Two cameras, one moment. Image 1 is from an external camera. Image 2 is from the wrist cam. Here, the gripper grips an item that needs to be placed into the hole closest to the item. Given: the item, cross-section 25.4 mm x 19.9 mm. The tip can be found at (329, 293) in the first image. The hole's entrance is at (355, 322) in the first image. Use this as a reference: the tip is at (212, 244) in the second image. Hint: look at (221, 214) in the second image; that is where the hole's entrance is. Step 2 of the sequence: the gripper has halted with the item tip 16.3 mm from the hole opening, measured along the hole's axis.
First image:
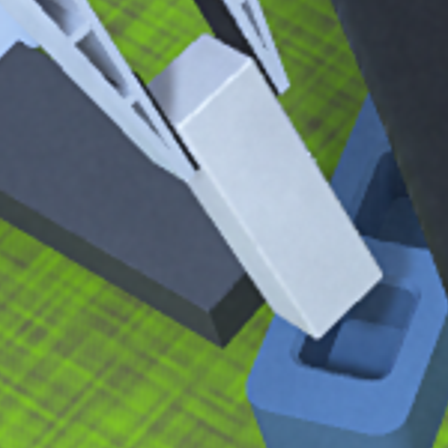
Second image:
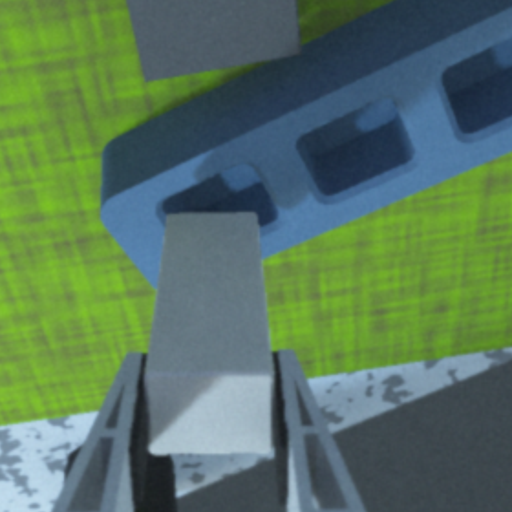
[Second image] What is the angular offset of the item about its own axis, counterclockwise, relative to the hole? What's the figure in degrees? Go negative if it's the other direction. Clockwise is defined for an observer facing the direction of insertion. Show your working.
Across its tip, its midline runs from (170, 244) to (254, 243)
Matched to the hole, that would run from (175, 261) to (250, 226)
So it's rolled about 27° clockwise
=> -27
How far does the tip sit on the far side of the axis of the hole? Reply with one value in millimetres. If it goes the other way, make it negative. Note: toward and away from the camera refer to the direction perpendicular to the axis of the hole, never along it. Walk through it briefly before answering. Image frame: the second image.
The second image: tip at (212, 244), hole at (221, 214)
The first image: tip at (329, 293), hole at (355, 322)
Let g be the gap along the axis, d the offset away from the second image's camera, and s the offset to the right in the second image
s ≈ -3.8 mm
In the second image it looks 8.1 mm out along the axis: 0.63 g + 0.78 d + 0.01 s = 8.1
In the first image it looks 9.1 mm out along the axis: 0.57 g - 0.66 d + 0.5 s = 9.1
Solving: g = 16.2 mm, d = -2.7 mm
=> -2.7
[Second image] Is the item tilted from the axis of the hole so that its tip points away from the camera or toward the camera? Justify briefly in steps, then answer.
If it were straight, the item would be seen about 41° from end-on
It's seen about 25° from end-on
Its rear end leans 41 - 25 = 16° toward the camera, so its tip points away from the camera
=> away
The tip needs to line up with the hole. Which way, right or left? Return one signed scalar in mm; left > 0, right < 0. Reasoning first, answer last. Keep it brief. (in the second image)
Tip at (212, 244), hole at (221, 214)
Gap along the axis ≈ 16.3 mm
Pushed straight in, it lands at (208, 208)
Its miss has a component of 12.8 px left
Scale that way ≈ 3.33 px/mm
Offset = 12.8 / 3.33 = 3.8 mm
=> -3.8
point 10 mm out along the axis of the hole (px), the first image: (350, 302)
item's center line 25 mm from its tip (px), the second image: (212, 285)
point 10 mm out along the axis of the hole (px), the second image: (224, 235)
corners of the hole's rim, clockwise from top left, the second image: (157, 206), (249, 163), (284, 221), (196, 260)
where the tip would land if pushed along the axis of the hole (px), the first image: (339, 327)
